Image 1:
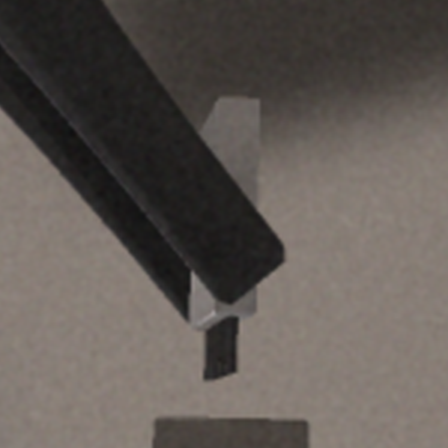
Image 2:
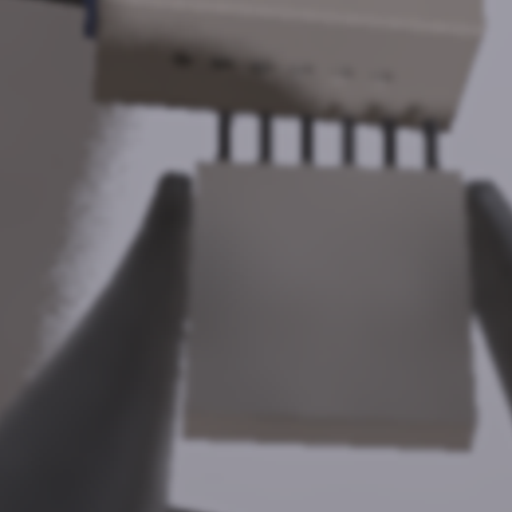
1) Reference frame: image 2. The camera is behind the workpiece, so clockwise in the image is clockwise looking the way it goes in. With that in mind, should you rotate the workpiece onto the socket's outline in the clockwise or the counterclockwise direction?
Rotate it in the clockwise direction.
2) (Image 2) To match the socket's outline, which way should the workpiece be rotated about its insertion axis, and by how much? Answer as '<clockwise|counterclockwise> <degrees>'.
clockwise 5
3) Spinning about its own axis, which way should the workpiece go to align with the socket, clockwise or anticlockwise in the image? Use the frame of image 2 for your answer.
It should go clockwise.
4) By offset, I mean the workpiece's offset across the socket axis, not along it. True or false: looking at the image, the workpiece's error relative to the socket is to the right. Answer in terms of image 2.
True
